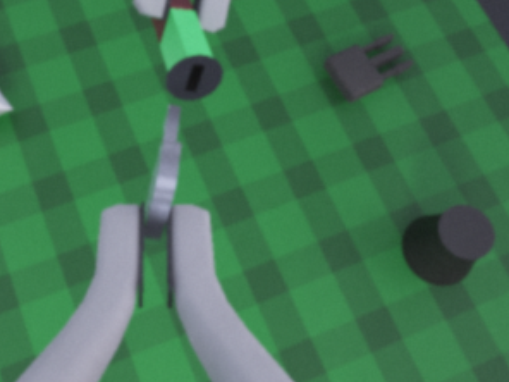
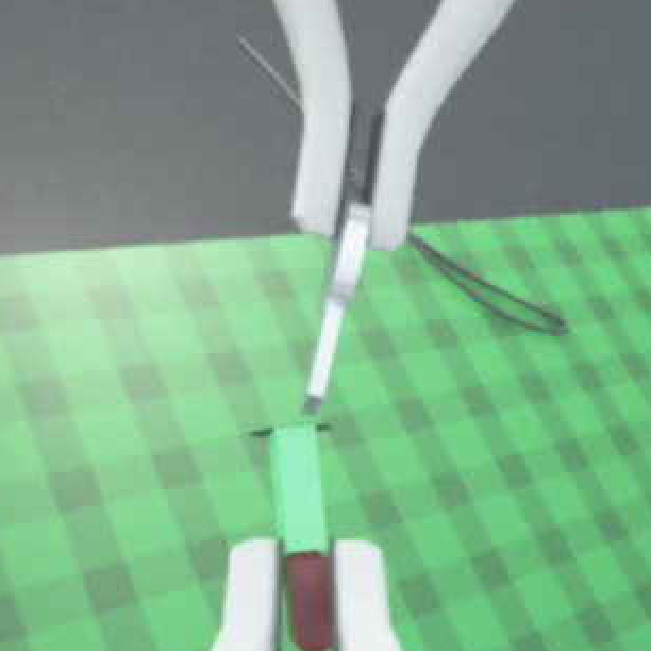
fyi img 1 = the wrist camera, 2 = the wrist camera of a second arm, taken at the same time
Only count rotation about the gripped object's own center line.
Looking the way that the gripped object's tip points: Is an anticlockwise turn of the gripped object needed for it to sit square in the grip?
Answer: Yes
